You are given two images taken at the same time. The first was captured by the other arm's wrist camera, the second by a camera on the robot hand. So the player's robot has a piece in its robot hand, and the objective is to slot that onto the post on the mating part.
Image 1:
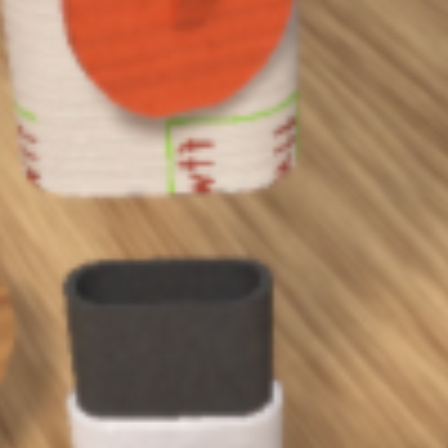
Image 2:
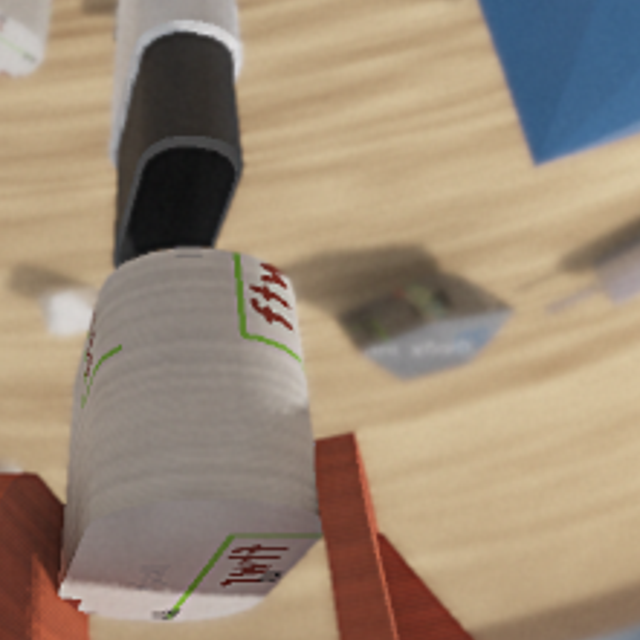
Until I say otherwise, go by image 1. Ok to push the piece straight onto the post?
Yes. It's lined up and straight, so guide it straight on.
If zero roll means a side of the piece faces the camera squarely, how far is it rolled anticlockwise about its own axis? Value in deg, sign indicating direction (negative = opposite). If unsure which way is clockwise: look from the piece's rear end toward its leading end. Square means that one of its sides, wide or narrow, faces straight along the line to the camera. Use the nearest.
-4
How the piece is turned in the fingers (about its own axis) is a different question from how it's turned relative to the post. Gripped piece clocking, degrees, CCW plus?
-25°
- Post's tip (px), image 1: [167, 281]
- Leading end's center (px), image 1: [159, 159]
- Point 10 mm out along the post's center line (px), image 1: [162, 198]
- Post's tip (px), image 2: [174, 218]
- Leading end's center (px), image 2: [177, 346]
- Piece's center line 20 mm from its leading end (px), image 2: [181, 565]
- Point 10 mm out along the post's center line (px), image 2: [176, 303]
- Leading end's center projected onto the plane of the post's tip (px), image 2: [174, 218]
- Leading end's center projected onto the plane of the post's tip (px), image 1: [167, 281]
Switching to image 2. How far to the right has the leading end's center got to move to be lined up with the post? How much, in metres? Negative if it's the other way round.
0.0000
